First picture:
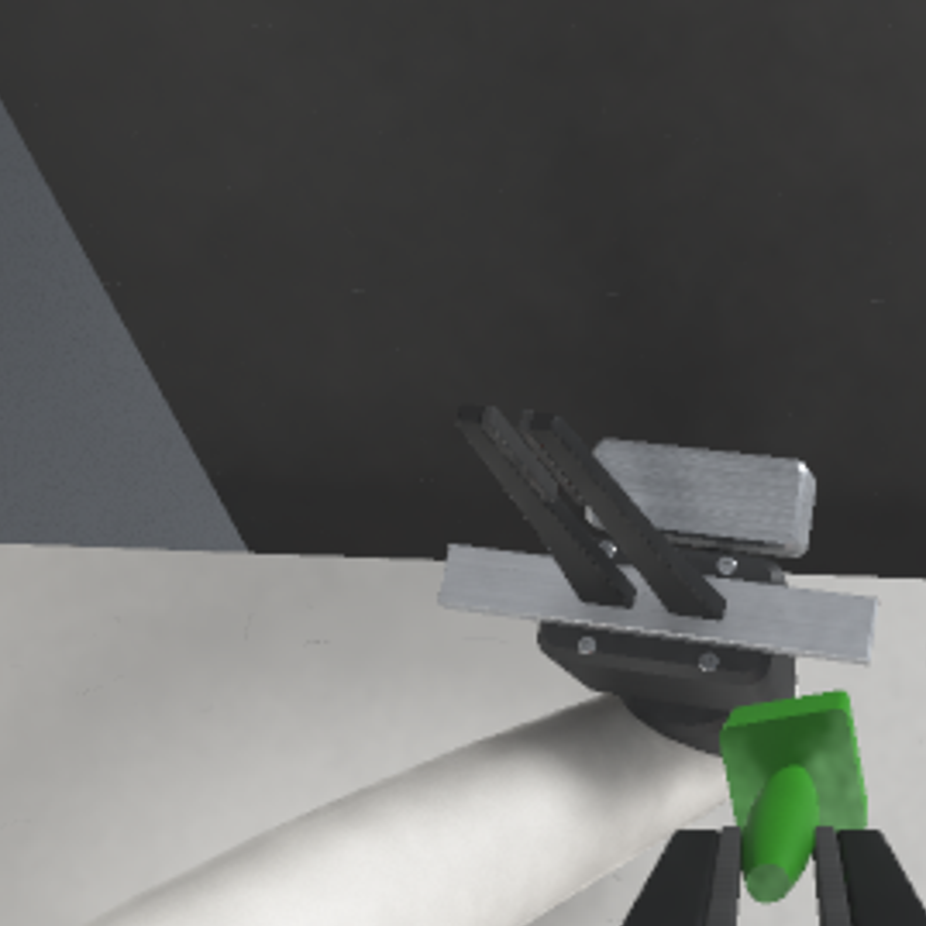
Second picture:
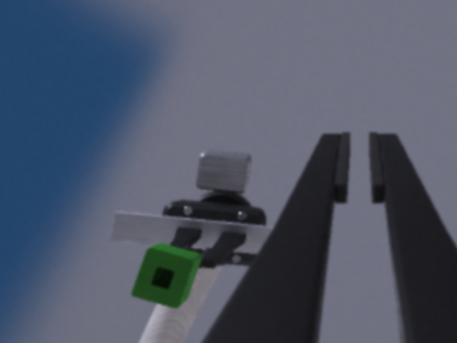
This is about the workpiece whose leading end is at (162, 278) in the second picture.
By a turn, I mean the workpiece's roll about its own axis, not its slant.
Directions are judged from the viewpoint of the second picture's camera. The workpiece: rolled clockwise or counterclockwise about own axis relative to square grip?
Clockwise

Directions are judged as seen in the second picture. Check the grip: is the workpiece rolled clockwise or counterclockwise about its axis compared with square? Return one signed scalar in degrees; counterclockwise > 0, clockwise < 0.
-10

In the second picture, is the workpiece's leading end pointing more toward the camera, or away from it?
Toward
